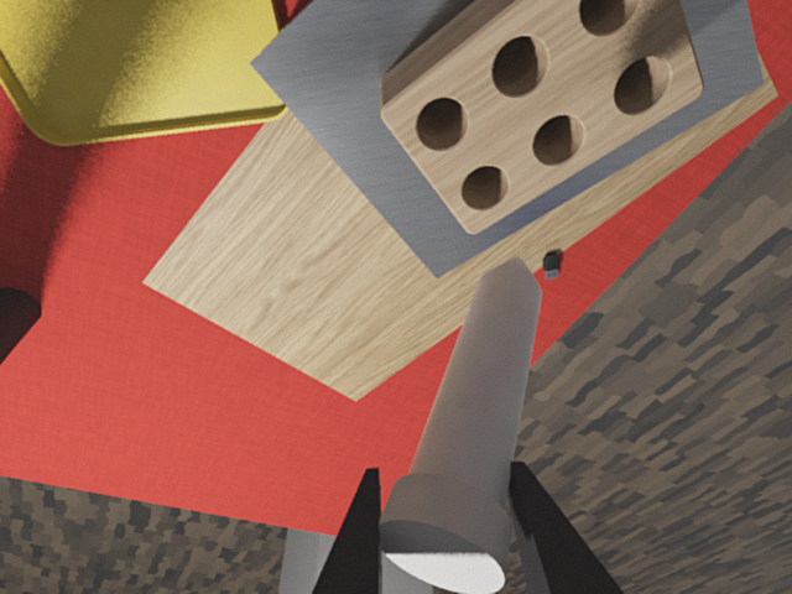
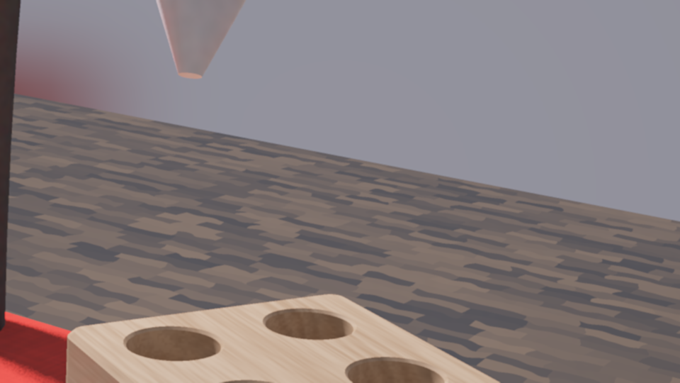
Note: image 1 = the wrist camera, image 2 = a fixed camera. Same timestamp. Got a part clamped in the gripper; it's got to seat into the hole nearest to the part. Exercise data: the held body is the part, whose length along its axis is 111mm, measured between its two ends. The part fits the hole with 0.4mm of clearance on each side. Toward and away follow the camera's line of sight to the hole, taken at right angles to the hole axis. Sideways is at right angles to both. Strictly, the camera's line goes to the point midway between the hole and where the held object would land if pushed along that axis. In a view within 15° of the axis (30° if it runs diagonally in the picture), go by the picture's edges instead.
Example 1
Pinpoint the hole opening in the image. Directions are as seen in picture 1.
[485, 188]
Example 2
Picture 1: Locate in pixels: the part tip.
[516, 262]
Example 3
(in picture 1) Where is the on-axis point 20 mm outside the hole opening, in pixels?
[493, 207]
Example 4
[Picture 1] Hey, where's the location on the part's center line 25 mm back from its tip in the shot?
[506, 302]
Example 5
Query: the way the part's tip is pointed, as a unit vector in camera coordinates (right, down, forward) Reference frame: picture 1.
[0.34, -0.59, 0.74]
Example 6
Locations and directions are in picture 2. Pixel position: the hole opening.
[173, 343]
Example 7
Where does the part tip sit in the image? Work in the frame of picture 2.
[190, 75]
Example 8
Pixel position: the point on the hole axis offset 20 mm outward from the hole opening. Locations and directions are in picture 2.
[177, 264]
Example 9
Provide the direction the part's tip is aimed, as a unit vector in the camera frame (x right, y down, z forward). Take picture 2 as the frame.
[-0.10, 0.98, -0.14]
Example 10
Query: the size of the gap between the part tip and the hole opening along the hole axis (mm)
66
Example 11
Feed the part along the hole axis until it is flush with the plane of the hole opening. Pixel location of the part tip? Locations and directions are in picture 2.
[177, 342]
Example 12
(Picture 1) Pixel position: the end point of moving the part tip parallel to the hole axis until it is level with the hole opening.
[484, 187]
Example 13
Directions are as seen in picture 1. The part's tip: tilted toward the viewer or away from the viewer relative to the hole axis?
away
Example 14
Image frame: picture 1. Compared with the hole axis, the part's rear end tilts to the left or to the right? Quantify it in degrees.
19° left
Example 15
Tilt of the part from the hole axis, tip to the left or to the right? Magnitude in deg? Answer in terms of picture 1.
19° right
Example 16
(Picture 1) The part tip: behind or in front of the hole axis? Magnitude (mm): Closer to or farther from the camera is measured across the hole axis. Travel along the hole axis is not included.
1 mm in front
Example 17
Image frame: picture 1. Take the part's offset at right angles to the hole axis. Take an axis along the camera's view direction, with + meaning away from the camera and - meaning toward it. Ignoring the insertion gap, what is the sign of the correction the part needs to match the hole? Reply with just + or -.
+
